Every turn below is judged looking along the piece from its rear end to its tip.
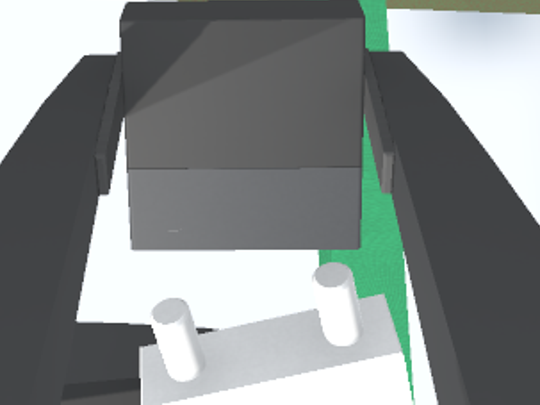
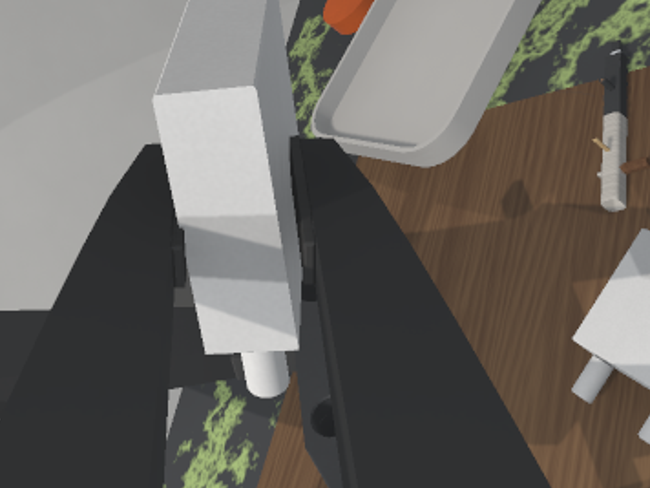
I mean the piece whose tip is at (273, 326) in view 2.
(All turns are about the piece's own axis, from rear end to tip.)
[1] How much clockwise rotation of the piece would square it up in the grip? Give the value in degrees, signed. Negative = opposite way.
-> -6

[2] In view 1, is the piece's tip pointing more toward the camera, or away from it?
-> toward

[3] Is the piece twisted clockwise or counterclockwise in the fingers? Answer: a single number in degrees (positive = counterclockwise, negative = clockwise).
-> -6
